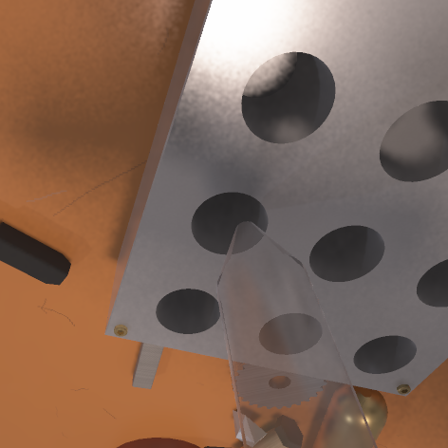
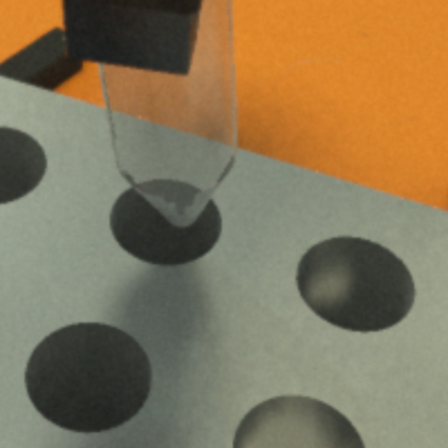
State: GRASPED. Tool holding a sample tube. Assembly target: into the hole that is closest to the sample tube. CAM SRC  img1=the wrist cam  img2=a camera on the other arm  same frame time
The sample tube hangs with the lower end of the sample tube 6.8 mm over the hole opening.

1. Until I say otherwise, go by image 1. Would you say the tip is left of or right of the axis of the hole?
Right

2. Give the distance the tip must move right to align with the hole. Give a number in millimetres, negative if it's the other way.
-4.6

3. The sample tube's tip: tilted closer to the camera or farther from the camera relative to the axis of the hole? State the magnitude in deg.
Closer, 8°

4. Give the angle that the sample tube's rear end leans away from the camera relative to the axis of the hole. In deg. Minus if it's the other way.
8

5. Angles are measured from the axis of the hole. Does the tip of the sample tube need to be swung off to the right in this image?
Yes.

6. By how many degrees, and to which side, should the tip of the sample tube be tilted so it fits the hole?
2° to the right

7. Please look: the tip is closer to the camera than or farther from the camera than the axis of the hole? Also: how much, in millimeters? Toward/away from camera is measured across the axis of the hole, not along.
Closer, 2.3 mm

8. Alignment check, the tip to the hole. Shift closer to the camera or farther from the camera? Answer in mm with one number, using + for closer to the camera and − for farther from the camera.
-2.3
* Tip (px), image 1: [245, 228]
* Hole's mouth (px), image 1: [229, 225]
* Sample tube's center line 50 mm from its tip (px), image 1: [291, 389]
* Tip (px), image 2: [182, 215]
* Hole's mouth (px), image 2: [165, 220]
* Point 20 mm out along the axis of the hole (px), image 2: [170, 157]
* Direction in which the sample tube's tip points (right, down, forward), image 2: [0.12, 0.63, 0.77]
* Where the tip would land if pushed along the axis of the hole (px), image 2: [180, 235]
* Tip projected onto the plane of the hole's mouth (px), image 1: [242, 216]

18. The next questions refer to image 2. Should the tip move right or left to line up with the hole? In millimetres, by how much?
Left, 3.5 mm

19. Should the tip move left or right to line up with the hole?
Left

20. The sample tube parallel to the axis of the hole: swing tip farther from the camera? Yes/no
No
